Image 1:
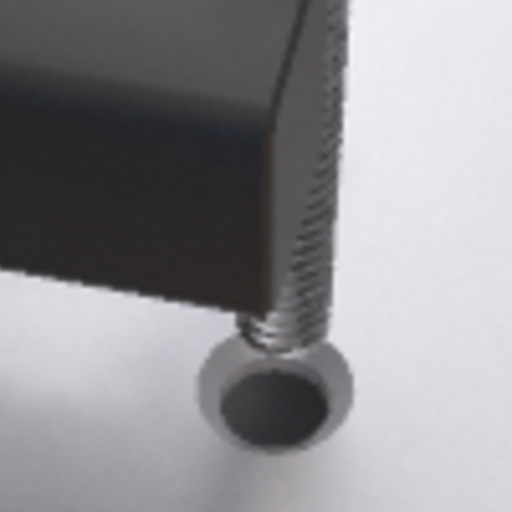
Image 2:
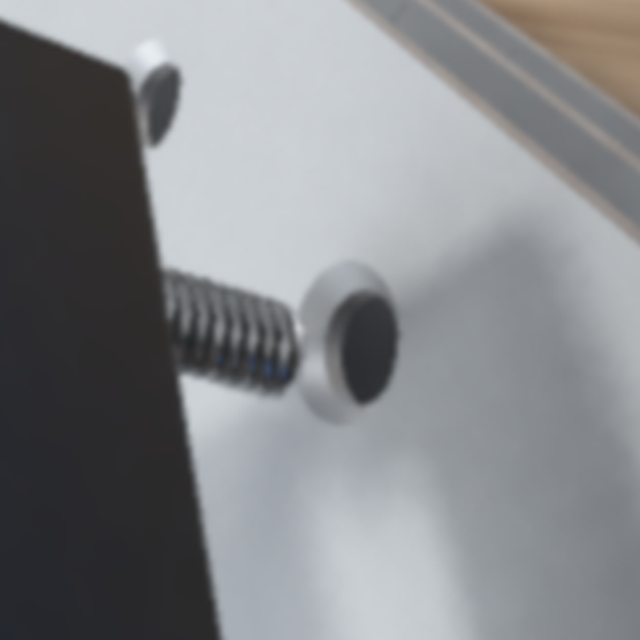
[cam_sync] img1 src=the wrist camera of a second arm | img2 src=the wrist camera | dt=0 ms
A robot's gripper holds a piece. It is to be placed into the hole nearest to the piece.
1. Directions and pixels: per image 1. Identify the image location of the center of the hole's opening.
(275, 388)
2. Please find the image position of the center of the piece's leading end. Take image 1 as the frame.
(283, 323)
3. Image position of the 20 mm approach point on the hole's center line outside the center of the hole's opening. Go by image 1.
(279, 179)
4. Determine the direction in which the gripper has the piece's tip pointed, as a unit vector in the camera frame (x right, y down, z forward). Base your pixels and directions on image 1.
[0.04, 0.51, 0.86]
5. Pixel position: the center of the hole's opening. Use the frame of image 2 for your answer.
(343, 341)
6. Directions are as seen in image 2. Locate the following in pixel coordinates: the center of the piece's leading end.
(278, 350)
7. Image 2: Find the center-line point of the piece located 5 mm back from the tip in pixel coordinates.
(213, 331)
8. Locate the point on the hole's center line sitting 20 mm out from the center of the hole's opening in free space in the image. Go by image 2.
(80, 256)
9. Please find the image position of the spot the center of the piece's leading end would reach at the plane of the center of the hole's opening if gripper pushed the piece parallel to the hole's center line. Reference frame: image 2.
(316, 362)
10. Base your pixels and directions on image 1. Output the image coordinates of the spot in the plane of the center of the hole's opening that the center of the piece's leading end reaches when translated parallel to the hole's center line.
(282, 353)
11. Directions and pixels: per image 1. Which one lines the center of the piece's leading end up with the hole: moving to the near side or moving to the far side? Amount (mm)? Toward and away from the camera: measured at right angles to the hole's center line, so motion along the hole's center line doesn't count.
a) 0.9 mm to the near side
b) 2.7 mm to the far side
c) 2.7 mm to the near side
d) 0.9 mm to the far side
c
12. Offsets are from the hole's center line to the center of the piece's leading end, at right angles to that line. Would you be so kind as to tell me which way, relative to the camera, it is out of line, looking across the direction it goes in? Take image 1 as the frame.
Away from the camera
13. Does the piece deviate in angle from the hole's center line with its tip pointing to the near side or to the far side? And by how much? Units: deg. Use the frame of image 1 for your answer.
Near side, 2°
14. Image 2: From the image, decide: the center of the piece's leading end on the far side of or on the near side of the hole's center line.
Far side
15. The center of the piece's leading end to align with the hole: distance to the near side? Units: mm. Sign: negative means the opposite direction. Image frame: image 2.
+2.1
